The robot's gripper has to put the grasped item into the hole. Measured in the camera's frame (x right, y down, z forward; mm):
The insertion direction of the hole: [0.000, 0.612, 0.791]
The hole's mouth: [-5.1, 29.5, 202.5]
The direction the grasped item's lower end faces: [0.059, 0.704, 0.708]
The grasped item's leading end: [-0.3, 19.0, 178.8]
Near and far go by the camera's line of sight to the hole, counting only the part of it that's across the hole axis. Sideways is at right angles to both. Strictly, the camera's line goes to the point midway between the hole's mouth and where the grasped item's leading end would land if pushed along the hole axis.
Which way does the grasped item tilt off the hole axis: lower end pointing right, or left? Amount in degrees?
3° right
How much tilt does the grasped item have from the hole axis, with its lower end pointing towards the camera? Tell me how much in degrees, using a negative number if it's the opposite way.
7
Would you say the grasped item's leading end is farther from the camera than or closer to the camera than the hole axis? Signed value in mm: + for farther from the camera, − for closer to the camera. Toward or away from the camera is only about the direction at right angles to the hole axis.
-6.3
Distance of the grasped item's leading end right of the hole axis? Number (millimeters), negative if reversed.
4.6
